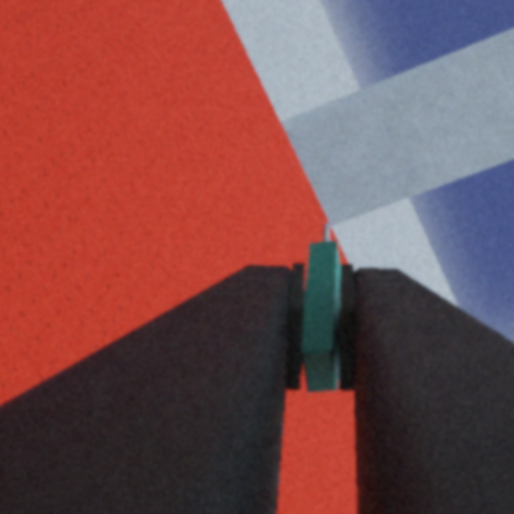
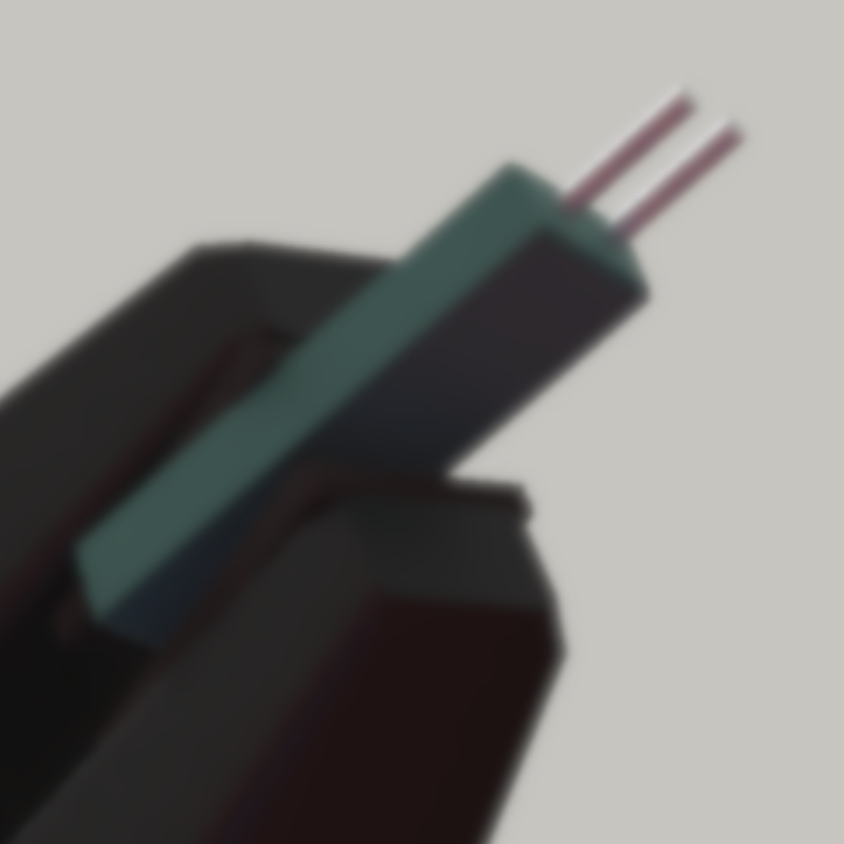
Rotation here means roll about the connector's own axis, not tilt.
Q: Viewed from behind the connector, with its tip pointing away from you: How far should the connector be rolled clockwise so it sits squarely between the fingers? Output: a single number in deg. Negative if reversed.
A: 8
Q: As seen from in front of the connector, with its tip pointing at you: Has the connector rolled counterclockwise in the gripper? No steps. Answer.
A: No
